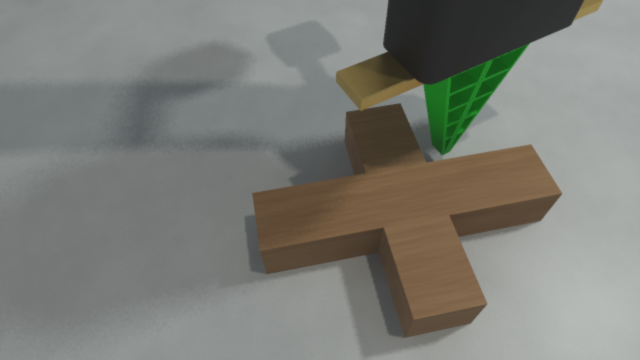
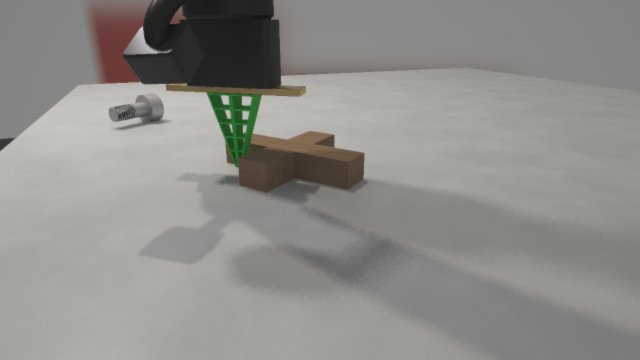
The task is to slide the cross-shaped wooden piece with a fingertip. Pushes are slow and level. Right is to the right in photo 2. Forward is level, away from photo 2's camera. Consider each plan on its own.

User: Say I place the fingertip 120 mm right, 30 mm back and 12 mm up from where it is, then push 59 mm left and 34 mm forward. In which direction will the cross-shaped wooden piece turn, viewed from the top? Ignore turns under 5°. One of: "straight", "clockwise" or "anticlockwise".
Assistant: straight

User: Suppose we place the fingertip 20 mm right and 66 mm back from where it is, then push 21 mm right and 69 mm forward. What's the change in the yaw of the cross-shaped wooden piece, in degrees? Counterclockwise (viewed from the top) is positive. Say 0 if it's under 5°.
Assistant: 0

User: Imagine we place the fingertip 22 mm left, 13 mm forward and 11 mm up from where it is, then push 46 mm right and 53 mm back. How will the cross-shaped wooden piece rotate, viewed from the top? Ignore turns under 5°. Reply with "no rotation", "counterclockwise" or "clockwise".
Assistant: counterclockwise

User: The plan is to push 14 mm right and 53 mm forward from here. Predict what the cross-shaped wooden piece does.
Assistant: It slides, and turns clockwise by about 30° (seen from above).

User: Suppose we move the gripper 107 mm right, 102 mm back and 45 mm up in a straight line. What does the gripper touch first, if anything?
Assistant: The cross-shaped wooden piece

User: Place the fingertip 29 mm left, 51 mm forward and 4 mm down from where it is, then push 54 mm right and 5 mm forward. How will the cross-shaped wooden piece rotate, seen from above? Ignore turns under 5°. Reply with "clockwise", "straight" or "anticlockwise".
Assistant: clockwise
